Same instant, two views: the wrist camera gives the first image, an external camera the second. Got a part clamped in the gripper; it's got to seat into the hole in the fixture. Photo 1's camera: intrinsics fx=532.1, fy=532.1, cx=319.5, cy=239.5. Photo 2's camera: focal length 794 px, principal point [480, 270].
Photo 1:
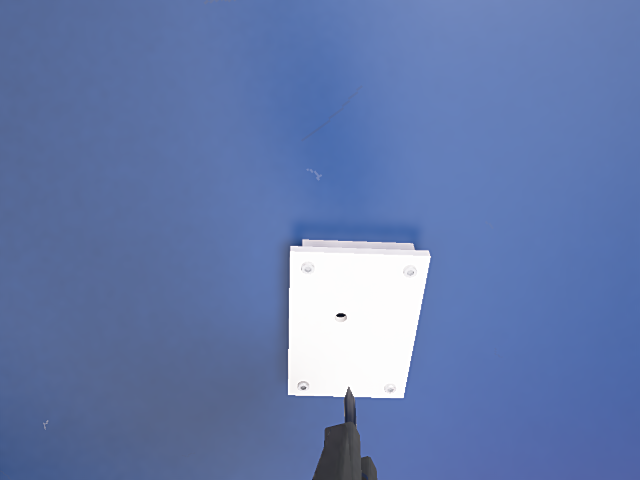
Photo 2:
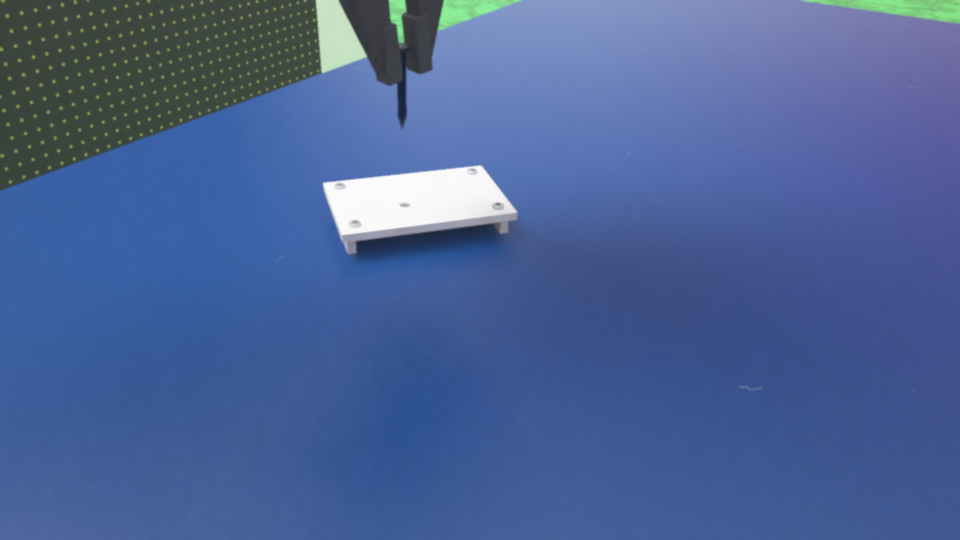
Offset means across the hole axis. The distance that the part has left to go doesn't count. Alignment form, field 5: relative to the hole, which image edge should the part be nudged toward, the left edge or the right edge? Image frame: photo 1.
Left edge

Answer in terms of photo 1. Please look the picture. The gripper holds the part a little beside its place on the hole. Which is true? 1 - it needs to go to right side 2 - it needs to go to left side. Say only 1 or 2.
2

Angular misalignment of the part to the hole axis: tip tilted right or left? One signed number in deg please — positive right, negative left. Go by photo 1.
+1

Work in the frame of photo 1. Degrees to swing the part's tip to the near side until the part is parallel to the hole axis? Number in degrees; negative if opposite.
-1
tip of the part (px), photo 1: [348, 386]
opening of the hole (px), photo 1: [341, 318]
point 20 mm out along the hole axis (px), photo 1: [343, 364]
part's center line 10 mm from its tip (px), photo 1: [350, 416]
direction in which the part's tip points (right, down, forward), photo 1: [0.01, -0.56, 0.83]
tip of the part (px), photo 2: [402, 129]
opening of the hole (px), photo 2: [405, 204]
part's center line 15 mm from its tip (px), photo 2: [401, 87]
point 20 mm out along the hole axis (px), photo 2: [403, 153]
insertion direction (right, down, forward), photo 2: [-0.03, 0.85, 0.52]
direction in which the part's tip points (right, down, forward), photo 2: [-0.04, 0.85, 0.53]
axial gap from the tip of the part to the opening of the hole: 29 mm
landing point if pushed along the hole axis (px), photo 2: [404, 202]
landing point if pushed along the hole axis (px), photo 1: [344, 318]

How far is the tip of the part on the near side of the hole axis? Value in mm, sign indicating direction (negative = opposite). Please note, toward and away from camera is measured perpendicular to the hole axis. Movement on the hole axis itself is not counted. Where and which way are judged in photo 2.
-1

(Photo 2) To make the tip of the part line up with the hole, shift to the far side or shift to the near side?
near side

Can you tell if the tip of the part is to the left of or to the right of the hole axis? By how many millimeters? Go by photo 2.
0 mm
